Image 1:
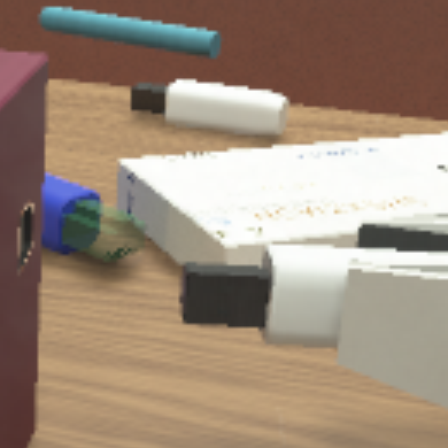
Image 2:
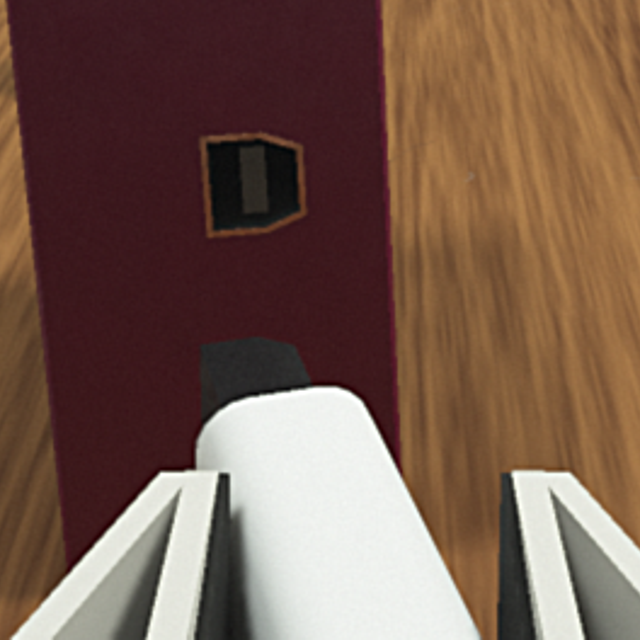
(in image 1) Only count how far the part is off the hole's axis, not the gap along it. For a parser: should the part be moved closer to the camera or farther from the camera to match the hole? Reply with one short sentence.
It should be moved closer to the camera.
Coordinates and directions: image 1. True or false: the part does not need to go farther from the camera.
True
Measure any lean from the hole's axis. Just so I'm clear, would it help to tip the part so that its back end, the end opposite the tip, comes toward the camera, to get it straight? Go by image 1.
Yes
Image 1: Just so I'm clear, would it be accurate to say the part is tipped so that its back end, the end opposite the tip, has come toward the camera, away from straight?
No
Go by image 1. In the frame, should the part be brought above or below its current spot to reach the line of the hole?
Above
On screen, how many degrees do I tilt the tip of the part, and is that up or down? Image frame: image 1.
3°, up
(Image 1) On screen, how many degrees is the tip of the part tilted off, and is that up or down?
3°, down
